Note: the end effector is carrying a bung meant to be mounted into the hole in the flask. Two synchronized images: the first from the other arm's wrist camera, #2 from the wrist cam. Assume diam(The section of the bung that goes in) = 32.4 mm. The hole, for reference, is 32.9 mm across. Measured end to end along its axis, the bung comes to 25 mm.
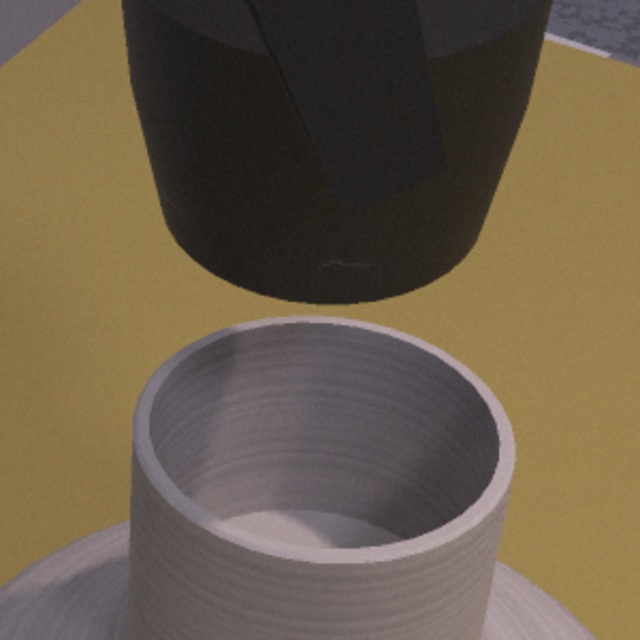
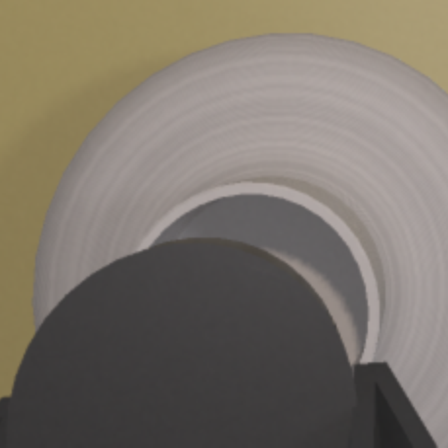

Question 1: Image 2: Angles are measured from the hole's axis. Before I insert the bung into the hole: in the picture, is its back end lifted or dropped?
Dropped

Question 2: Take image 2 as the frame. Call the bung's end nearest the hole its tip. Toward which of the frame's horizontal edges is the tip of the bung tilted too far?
Toward the top edge

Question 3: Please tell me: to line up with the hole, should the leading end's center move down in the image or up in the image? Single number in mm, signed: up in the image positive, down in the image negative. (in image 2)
2.1

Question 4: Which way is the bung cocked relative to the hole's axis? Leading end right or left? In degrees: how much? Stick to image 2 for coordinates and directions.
3° left

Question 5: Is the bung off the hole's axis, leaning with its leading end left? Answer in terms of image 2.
yes

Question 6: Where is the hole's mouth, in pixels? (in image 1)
(325, 429)

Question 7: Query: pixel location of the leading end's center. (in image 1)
(323, 199)

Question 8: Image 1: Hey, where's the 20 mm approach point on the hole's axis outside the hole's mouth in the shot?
(344, 252)

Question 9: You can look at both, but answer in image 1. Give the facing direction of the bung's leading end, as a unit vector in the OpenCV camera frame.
[-0.04, 0.67, 0.75]

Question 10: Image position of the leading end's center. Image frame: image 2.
(209, 365)

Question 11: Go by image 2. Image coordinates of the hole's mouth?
(246, 318)

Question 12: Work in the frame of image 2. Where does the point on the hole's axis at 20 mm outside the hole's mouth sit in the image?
(225, 340)

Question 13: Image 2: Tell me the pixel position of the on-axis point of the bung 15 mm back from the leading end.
(195, 395)

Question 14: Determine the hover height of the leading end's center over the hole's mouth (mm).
24.9

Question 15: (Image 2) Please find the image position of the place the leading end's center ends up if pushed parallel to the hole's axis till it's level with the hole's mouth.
(237, 334)

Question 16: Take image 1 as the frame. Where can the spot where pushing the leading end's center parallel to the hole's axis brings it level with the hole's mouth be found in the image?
(301, 423)

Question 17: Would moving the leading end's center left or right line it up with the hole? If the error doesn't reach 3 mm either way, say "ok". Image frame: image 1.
ok

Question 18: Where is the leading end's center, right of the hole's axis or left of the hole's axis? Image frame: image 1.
left
